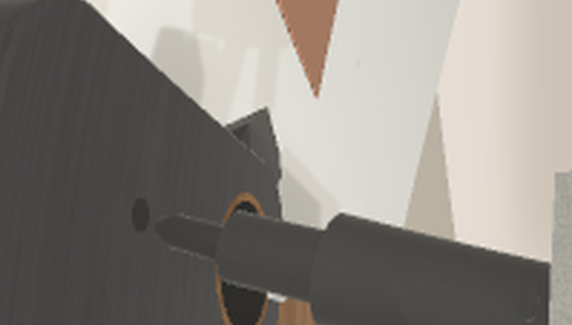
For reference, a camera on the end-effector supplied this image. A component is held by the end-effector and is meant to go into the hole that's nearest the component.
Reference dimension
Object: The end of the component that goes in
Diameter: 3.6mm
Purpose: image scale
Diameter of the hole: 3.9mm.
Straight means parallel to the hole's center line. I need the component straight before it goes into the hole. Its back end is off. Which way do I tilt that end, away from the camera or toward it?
Away from the camera.
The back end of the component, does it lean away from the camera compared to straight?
No
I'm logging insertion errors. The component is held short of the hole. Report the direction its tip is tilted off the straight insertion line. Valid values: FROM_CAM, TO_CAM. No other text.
FROM_CAM
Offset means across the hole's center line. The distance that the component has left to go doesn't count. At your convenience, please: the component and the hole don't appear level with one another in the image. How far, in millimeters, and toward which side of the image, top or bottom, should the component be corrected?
Toward the top, 1.2 mm
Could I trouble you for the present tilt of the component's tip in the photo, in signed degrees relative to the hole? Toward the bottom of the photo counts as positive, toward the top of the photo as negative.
-10°
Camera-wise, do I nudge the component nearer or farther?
farther
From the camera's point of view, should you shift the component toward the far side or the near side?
The far side
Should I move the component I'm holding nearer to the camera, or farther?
I should move it farther.
